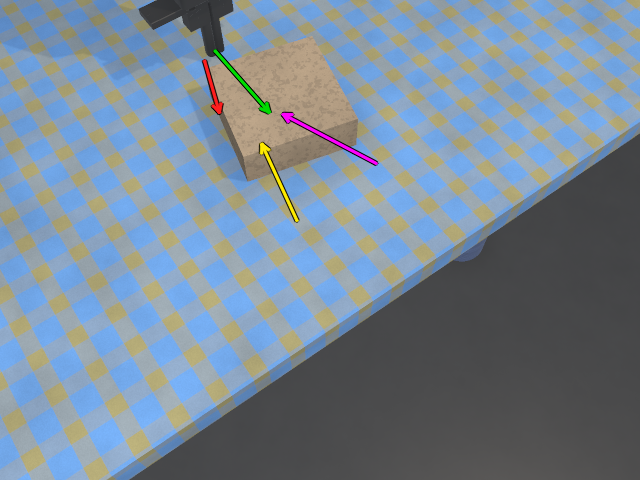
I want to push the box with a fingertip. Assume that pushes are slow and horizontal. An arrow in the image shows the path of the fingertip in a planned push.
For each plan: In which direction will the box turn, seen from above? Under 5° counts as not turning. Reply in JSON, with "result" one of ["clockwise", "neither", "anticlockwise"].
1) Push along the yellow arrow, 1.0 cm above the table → {"result": "clockwise"}
